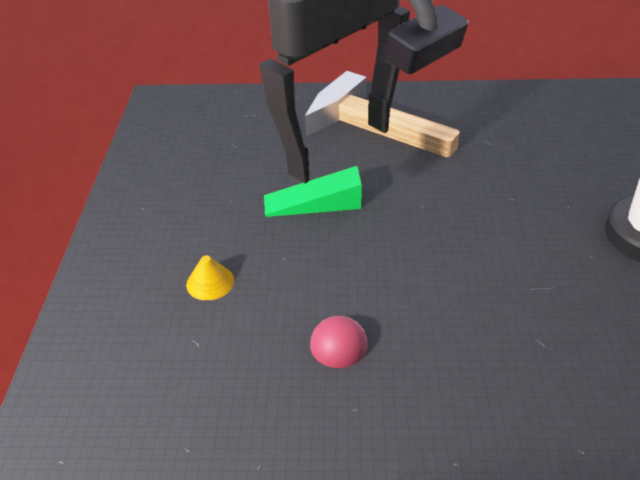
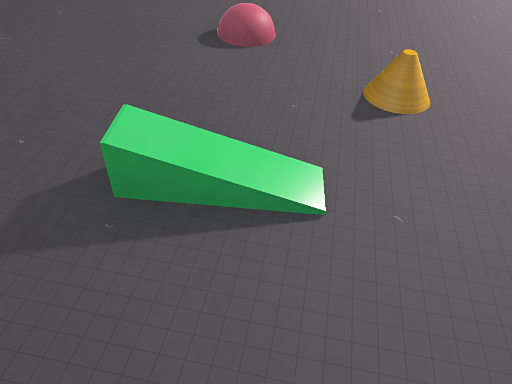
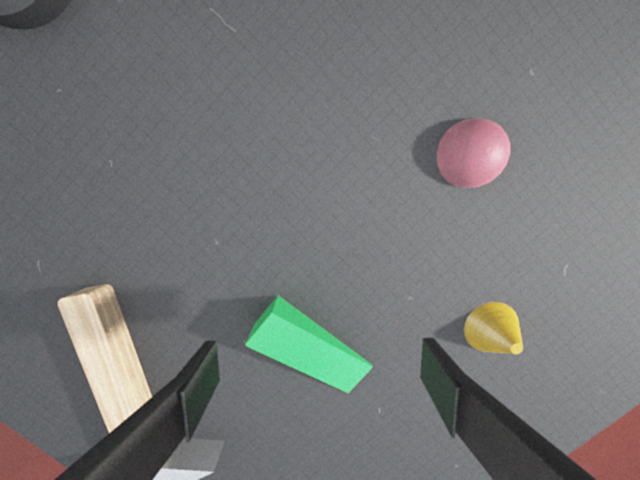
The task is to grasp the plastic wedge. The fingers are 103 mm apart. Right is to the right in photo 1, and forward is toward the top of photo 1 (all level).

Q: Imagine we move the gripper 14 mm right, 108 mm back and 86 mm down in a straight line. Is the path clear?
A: No.
